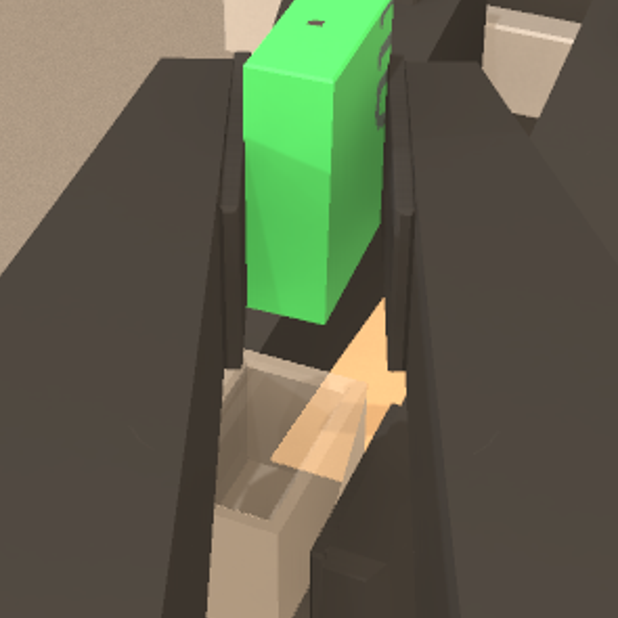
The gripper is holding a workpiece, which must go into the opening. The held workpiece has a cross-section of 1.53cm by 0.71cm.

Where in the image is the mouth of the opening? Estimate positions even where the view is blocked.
(256, 434)

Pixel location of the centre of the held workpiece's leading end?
(313, 265)

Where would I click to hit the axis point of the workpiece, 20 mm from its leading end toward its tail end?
(320, 59)

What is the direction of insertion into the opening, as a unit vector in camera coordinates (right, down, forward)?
[-0.01, 0.81, 0.58]

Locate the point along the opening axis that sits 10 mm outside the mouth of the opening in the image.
(255, 354)

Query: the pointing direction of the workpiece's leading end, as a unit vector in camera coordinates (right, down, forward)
[-0.03, 0.82, 0.58]

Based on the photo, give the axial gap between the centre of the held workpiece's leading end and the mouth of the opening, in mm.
23.1 mm

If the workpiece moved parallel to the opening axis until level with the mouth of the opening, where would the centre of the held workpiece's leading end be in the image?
(311, 462)

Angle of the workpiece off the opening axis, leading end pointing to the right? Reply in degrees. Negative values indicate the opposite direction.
-1

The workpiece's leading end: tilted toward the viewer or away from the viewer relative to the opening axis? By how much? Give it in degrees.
0°

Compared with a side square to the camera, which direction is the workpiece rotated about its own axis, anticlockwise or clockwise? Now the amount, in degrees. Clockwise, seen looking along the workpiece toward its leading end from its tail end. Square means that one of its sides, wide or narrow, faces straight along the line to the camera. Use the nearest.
clockwise, 18°

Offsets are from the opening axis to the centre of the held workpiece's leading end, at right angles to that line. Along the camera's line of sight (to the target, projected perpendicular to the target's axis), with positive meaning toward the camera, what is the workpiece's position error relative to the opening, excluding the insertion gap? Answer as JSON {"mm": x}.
{"mm": 3.9}

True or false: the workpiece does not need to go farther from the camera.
False

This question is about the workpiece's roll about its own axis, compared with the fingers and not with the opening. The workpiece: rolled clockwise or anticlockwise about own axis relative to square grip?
clockwise

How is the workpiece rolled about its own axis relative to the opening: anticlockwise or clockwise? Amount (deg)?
anticlockwise, 4°
